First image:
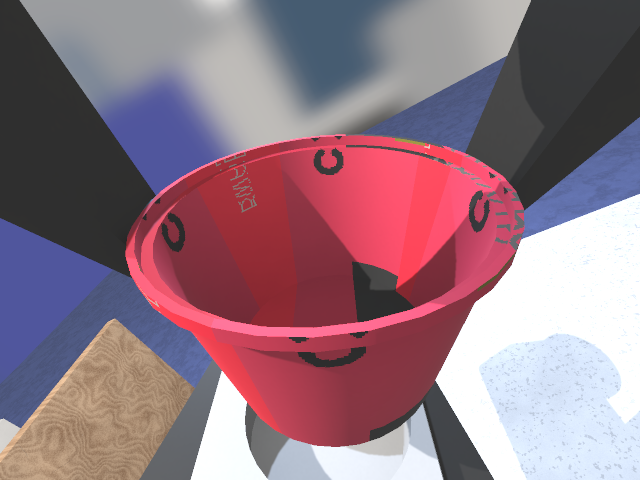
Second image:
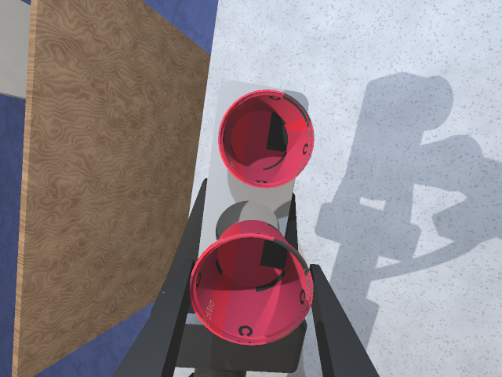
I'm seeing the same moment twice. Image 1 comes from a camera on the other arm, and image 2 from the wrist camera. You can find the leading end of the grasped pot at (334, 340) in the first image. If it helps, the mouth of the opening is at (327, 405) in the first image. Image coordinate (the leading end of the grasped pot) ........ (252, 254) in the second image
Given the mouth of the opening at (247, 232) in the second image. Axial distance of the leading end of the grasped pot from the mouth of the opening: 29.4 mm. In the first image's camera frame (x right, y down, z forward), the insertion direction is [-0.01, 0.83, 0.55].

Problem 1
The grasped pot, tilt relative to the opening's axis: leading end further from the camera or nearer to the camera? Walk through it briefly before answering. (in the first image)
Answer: If it were straight, the grasped pot would be seen about 39° from end-on
It's seen about 38° from end-on
Its rear end leans 39 - 38 = 1° nearer to the camera, so its leading end points further from the camera
=> further
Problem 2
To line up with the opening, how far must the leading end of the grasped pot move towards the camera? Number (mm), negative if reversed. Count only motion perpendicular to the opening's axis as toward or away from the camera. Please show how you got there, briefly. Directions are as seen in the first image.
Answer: The first image: leading end at (334, 340), opening at (327, 405)
The second image: leading end at (252, 254), opening at (247, 232)
Let g be the gap along the axis, d the offset away from the first image's camera, and s the offset to the right in the first image
s ≈ 0.9 mm
In the first image it looks 12.5 mm out along the axis: 0.49 g + 0.87 d - 0.01 s = 12.5
In the second image it looks 12.9 mm out along the axis: 0.36 g - 0.86 d + 0.36 s = 12.9
Solving: g = 29.5 mm, d = -2.3 mm
=> -2.3
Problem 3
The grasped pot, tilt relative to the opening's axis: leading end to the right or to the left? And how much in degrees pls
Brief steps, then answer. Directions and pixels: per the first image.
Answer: Leading end at (334, 340)
30 mm back along its center line: (322, 221)
If it were straight, that would be at (340, 217)
The difference has a component of 17.8 px to the left
At about 6.18 px/mm, that's 17.8 / 6.18 = 2.9 mm
Its rear end leans asin(2.9 / 30) = 6° that way, so its leading end points to the right
=> 6° right
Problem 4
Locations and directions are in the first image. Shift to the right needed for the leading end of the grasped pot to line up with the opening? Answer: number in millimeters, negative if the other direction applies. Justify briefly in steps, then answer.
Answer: Leading end at (334, 340), opening at (327, 405)
Gap along the axis ≈ 29.4 mm
Pushed straight in, it lands at (330, 413)
Its miss has a component of 3.4 px to the right
Scale that way ≈ 3.75 px/mm
Offset = 3.4 / 3.75 = 0.9 mm
=> -0.9
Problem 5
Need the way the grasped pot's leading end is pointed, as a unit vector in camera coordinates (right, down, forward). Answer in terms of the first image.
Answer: [0.09, 0.82, 0.57]
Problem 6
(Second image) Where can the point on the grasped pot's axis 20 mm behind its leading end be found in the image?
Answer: (251, 273)
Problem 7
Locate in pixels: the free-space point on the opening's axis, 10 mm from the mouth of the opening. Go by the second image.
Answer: (249, 237)
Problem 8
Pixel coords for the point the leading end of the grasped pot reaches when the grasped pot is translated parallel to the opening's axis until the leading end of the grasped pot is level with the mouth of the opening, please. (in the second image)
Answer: (248, 235)
